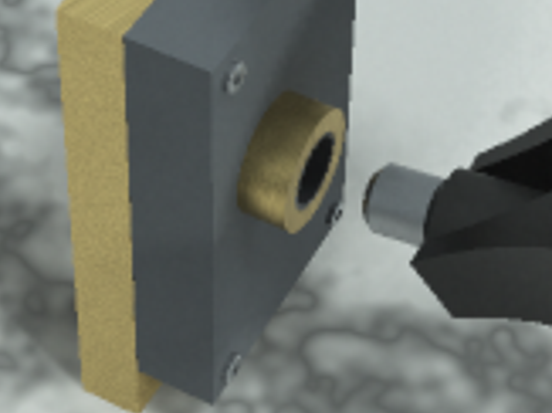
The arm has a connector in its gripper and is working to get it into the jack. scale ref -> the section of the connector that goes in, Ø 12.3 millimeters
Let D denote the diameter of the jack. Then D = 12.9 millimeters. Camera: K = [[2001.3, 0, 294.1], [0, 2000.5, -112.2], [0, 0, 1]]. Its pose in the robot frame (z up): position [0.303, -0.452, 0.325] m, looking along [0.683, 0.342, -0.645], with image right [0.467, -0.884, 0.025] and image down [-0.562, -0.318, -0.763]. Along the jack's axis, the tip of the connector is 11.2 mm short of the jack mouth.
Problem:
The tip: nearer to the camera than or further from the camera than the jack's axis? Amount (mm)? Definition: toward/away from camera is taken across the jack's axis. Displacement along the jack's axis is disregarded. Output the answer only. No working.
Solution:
0.0 mm
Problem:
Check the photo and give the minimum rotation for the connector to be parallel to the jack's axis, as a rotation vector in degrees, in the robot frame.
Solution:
[8, 0, 0]
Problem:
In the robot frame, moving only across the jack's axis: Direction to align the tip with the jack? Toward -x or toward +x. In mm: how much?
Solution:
0.0 mm
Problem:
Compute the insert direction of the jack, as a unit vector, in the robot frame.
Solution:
[0.00, 1.00, 0.00]
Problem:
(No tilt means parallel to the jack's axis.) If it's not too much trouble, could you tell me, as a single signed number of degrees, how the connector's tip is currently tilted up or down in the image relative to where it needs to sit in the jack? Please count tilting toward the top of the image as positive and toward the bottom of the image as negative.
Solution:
-5°
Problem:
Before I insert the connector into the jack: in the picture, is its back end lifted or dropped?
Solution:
Lifted
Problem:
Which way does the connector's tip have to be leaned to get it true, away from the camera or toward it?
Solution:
Toward
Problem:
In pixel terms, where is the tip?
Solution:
(373, 194)
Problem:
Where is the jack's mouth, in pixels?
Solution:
(315, 170)
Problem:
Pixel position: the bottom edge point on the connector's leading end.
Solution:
(365, 219)
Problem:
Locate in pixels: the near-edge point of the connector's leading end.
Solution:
(365, 191)
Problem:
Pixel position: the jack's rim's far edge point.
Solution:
(324, 174)
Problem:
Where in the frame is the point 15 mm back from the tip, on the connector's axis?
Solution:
(453, 219)
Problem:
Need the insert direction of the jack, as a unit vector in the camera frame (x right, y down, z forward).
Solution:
[-0.88, -0.32, 0.34]
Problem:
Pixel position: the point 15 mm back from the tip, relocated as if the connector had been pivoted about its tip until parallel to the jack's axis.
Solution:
(453, 227)
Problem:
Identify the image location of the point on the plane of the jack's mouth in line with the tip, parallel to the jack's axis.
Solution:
(315, 170)
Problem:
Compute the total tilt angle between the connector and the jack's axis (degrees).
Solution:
8°
